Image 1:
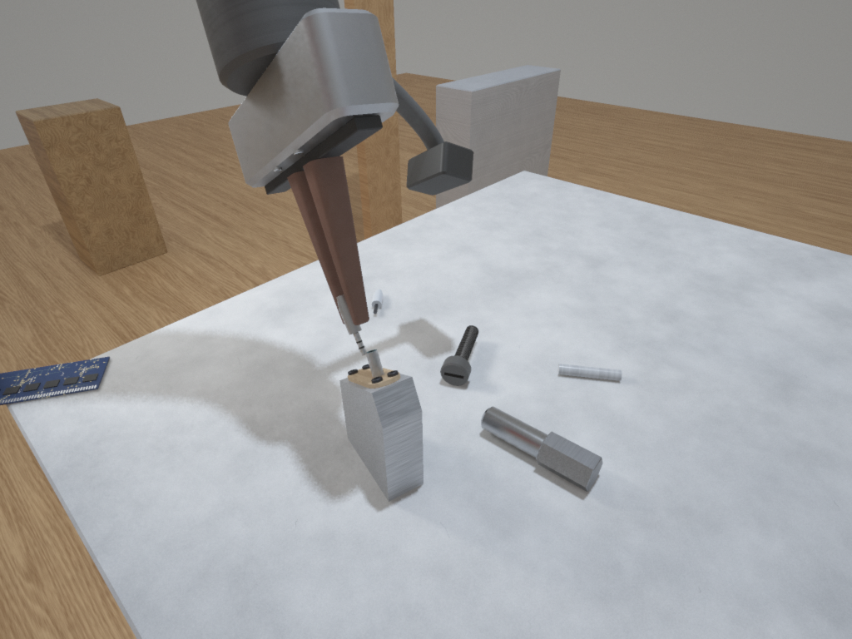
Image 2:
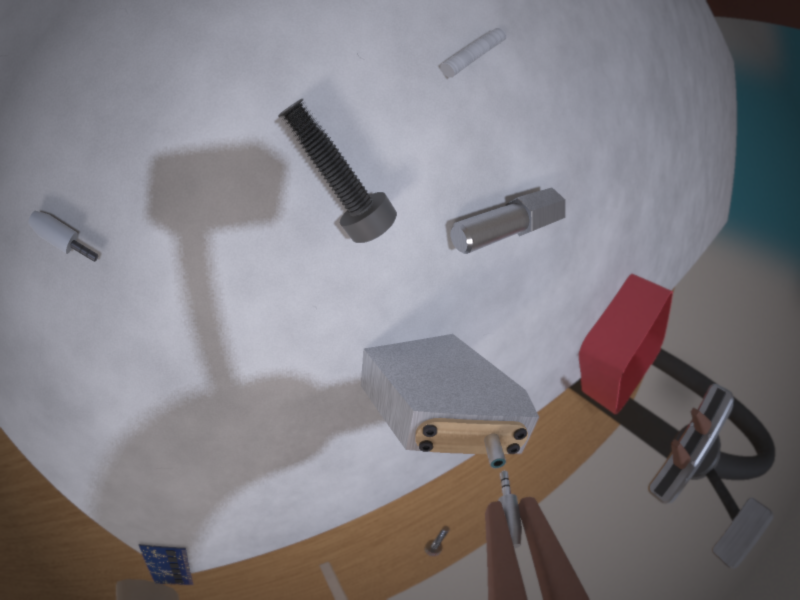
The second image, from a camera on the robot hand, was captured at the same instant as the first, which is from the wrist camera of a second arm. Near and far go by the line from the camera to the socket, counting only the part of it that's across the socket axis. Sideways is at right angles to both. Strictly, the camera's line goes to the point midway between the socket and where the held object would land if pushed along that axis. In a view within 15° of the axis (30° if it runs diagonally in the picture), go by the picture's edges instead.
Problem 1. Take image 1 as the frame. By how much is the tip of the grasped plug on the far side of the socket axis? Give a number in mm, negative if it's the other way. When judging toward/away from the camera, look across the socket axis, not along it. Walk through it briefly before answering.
Image 1: tip at (364,354), socket at (371,351)
Image 2: tip at (503,472), socket at (498,463)
Let g be the gap along the axis, d the offset away from image 1's camera, and s the offset to the right in image 1
s ≈ -4.3 mm
In image 1 it looks -0.8 mm out along the axis: 0.98 g + 0.18 d = -0.8
In image 2 it looks 1.3 mm across the axis (right is positive): -0.7 d + 0.71 s = 1.3
Solving: g = 0.3 mm, d = -6.2 mm
Answer: -6.2
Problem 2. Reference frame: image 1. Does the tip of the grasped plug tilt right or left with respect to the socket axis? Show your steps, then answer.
Tip at (364,354)
30 mm back along its center line: (345,306)
If it were straight, that would be at (349,304)
The difference has a component of 4.7 px left
At about 1.79 px/mm, that's 4.7 / 1.79 = 2.6 mm
Its tail end leans asin(2.6 / 30) = 5° that way, so its tip points right
Answer: right
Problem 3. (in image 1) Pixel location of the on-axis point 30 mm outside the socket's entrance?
(356,302)
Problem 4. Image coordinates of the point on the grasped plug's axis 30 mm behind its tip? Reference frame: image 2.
(512,532)
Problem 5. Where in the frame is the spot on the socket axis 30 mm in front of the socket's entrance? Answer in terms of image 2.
(513,522)
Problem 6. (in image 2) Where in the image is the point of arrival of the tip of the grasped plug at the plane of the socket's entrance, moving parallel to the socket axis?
(503,471)
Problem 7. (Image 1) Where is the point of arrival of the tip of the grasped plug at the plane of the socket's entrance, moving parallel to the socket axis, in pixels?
(364,355)
